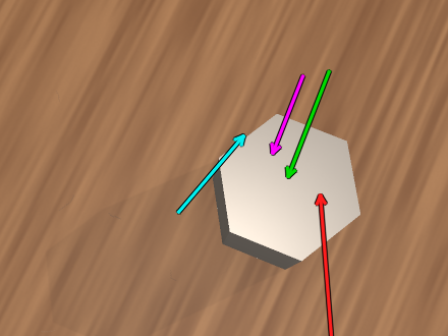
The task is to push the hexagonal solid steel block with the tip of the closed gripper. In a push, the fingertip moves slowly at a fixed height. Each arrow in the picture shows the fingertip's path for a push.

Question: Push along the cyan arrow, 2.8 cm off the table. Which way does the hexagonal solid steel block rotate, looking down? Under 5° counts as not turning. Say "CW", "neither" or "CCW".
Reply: CW
